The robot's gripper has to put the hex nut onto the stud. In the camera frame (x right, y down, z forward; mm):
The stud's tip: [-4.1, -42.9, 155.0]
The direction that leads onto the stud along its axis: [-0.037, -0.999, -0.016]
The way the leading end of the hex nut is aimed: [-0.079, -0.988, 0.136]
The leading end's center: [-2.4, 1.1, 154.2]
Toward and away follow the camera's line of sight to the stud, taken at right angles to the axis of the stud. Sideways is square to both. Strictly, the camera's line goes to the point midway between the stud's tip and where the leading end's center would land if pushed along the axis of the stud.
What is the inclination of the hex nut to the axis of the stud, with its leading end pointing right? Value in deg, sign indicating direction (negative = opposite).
-2
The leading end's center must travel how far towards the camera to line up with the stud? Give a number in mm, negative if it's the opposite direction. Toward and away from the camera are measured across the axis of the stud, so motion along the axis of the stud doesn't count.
-1.5
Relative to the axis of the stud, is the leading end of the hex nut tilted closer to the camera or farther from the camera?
Farther
